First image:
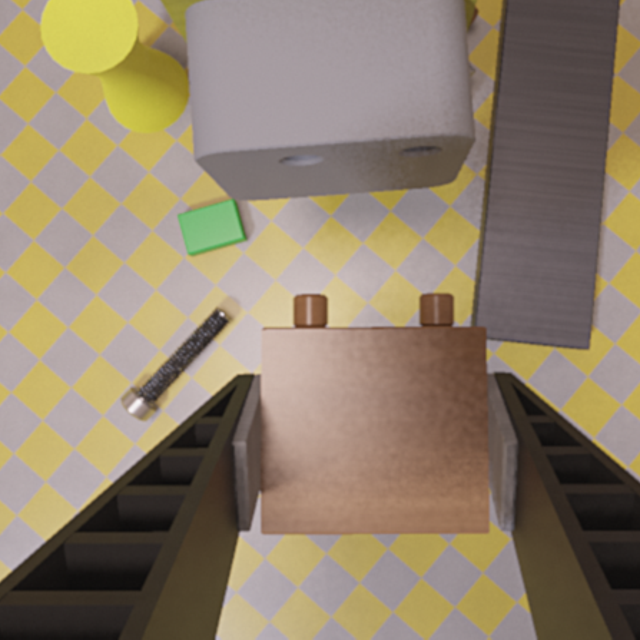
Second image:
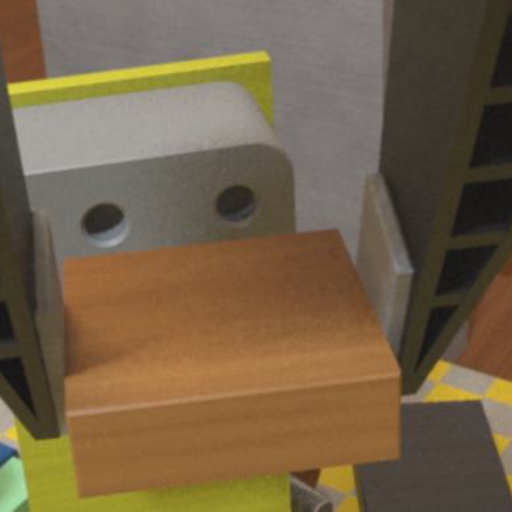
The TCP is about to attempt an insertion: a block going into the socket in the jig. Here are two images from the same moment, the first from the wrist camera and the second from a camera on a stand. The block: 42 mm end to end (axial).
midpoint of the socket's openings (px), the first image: [360, 155]
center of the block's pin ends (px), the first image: [373, 294]
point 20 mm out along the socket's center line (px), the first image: [368, 257]
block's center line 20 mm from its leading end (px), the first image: [374, 403]
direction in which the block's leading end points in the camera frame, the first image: [-0.01, -1.00, 0.07]
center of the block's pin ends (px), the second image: [199, 259]
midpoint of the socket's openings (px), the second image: [171, 215]
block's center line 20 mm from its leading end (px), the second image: [215, 334]
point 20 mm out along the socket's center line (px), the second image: [191, 272]
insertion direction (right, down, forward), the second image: [-0.17, -0.44, 0.88]
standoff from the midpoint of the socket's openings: 28 mm
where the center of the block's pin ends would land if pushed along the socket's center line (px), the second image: [171, 180]
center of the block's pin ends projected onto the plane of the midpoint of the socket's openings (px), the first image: [362, 147]
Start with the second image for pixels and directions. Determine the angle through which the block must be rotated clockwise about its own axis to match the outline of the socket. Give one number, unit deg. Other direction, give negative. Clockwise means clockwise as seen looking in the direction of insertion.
0.0
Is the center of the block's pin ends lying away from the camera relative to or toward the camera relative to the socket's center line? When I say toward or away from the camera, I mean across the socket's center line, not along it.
toward
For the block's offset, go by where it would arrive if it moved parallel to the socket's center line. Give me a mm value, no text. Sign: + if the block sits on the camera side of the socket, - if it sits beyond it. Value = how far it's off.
6
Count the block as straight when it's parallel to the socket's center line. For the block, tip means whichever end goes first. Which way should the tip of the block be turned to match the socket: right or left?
Left
